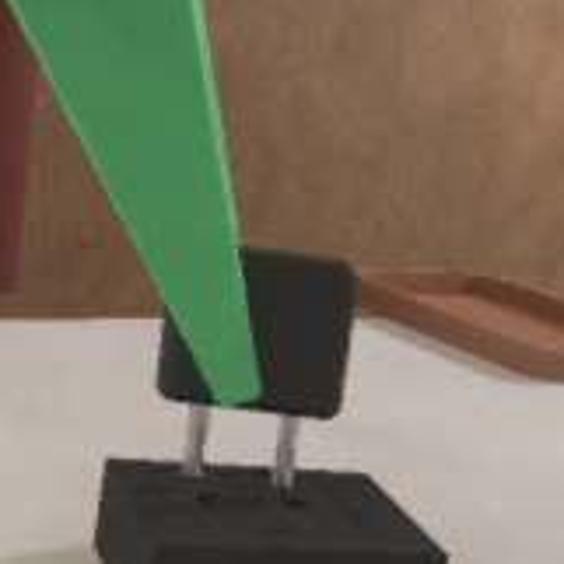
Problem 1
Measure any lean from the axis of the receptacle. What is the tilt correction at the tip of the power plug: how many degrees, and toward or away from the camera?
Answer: 6° away from the camera

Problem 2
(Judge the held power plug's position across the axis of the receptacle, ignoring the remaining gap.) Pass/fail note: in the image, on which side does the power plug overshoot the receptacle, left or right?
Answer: Left

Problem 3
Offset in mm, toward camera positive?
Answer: -3.5 mm

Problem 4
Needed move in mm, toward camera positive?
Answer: 3.5 mm

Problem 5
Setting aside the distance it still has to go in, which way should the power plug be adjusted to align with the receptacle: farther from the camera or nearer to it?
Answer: Nearer

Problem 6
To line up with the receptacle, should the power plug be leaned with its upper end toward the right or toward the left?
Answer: Its upper end should be leaned toward the right.
